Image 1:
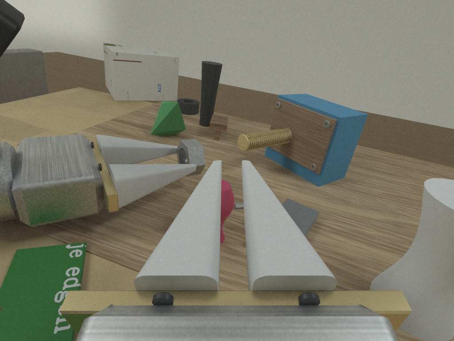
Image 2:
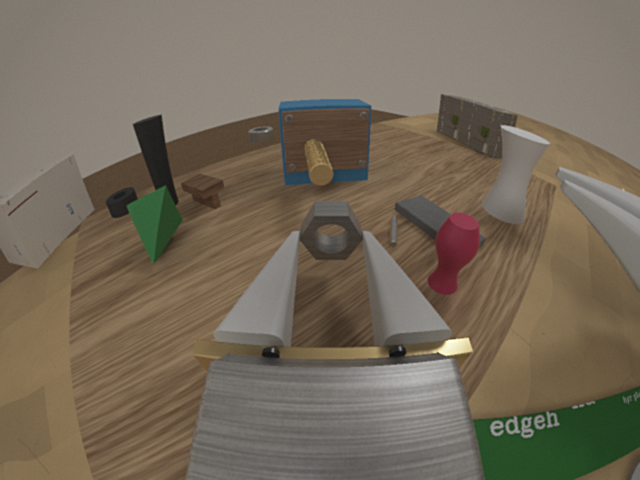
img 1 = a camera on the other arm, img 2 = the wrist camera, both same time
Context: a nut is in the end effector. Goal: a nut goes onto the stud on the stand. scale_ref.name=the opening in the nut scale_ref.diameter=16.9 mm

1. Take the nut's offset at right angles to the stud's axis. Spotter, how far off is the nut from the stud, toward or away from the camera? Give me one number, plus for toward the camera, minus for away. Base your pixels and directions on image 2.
-6.0 mm
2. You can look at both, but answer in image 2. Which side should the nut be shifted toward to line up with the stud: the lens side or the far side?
the lens side
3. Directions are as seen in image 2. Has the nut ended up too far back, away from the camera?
Yes
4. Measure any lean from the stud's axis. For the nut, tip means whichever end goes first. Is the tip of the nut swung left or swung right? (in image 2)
It's swung right.
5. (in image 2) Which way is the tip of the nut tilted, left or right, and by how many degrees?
Right, 7 degrees
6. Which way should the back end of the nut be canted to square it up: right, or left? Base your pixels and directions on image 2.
It should be canted right.
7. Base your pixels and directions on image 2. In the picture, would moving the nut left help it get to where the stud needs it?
No
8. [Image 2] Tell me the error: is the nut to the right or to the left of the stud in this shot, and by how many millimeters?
To the left, 1.8 millimeters
